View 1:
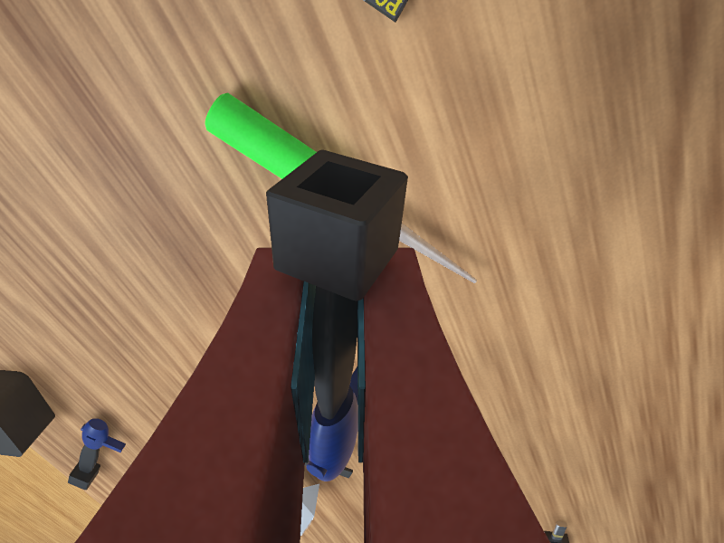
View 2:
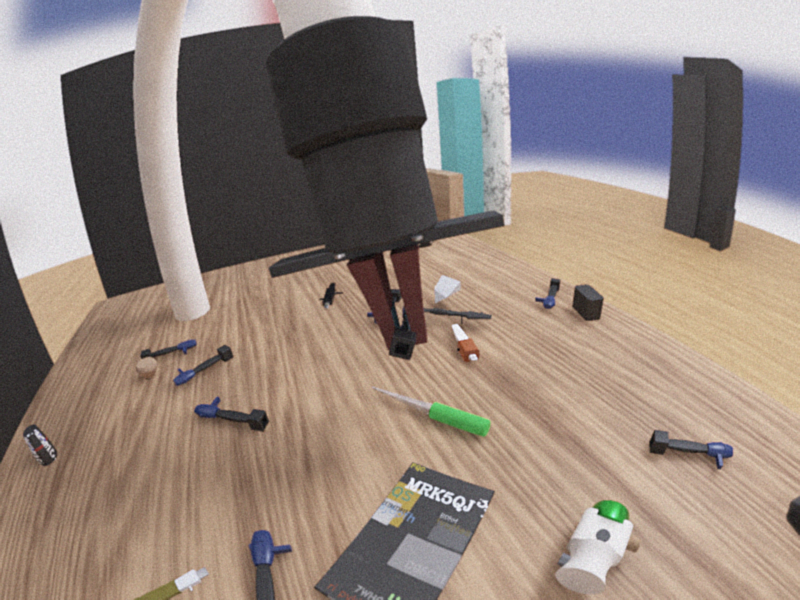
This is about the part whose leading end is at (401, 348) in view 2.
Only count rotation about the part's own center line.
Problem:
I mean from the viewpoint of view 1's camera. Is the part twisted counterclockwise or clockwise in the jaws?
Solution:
clockwise
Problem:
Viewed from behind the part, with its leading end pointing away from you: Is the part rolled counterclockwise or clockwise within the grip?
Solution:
counterclockwise
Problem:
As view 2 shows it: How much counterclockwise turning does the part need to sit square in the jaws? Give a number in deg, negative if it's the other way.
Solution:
+27
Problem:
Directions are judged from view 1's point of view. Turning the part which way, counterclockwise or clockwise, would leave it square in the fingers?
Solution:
counterclockwise
